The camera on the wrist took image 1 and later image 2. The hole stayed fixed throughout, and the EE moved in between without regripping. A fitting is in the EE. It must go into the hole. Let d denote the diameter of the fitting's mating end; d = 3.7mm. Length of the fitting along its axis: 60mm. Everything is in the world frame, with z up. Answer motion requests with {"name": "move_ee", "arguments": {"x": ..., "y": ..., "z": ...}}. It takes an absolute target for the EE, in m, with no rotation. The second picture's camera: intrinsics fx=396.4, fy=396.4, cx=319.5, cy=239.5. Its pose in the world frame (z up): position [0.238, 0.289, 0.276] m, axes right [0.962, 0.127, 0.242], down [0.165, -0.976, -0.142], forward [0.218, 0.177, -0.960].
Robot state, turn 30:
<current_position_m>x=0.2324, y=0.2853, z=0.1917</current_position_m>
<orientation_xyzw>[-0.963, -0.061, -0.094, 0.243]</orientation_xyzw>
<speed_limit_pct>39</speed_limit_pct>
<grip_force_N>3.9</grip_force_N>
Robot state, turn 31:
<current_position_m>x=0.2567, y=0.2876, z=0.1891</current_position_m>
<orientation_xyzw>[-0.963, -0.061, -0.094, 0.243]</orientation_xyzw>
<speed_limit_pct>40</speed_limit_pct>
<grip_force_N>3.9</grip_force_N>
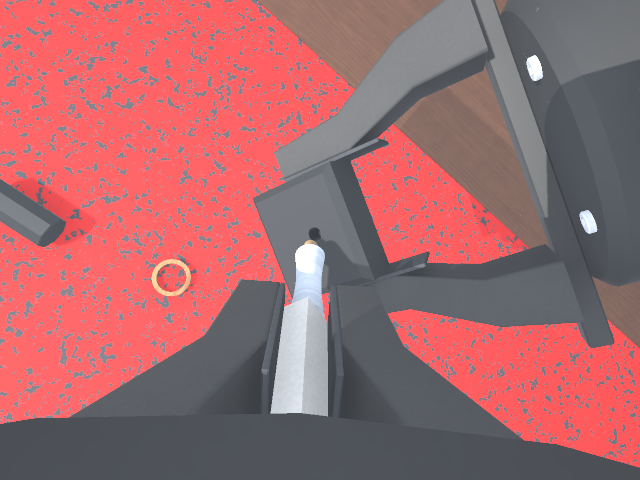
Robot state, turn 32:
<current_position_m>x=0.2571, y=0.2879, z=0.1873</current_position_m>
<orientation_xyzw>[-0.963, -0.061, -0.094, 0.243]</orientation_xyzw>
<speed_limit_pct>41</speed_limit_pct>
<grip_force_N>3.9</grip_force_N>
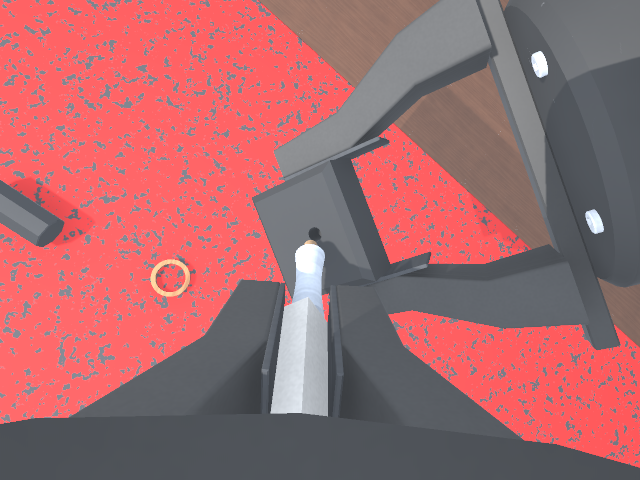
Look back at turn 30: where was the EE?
x=0.2324, y=0.2853, z=0.1917
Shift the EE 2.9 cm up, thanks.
{"name": "move_ee", "arguments": {"x": 0.2571, "y": 0.2879, "z": 0.2163}}
